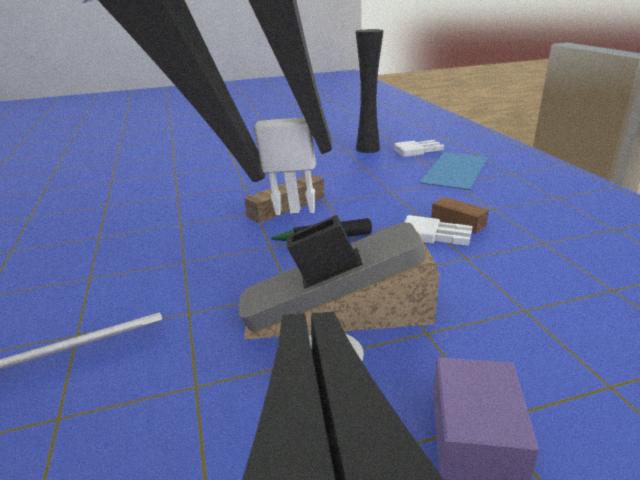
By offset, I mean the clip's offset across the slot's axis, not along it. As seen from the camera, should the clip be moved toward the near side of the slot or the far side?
near
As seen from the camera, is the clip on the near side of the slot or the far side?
far
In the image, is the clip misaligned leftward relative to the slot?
Yes
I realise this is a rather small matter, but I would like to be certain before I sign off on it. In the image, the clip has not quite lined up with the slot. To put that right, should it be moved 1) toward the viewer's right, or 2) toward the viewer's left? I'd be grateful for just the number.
1
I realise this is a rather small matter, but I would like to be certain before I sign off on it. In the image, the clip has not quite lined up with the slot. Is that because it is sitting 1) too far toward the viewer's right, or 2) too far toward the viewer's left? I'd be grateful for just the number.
2
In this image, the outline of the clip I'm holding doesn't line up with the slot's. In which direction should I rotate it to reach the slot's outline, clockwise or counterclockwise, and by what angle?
Counterclockwise, 10°.
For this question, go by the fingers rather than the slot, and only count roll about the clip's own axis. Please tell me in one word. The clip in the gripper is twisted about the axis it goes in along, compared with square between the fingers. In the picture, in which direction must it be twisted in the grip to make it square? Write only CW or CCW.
CCW
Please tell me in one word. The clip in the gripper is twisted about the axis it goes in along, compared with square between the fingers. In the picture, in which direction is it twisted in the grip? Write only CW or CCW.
CW
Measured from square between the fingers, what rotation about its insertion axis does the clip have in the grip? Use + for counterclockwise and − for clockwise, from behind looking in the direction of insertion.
-5°
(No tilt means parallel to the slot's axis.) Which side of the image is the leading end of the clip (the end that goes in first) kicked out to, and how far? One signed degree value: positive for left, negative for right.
17°
